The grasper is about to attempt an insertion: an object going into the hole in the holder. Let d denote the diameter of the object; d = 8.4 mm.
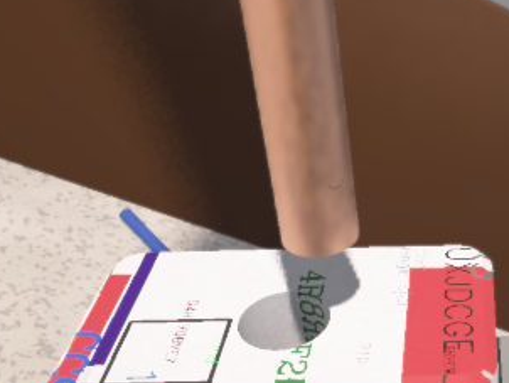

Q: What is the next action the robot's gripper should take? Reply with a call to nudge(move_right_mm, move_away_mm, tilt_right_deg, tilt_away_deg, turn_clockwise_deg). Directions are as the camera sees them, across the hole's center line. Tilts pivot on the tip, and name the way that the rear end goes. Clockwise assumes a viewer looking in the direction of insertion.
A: nudge(-5.4, -1.6, 0, 0, 0)
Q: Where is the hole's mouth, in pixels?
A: (284,319)
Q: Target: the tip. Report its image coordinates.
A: (320,235)
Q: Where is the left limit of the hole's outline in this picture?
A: (237,327)
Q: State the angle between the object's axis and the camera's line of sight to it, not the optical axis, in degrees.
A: 56
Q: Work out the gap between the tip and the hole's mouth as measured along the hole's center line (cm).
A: 1.0
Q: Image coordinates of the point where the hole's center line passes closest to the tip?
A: (271,251)
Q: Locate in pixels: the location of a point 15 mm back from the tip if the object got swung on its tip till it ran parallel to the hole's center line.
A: (303,111)
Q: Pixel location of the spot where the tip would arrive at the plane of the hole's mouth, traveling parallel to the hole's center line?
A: (330,302)
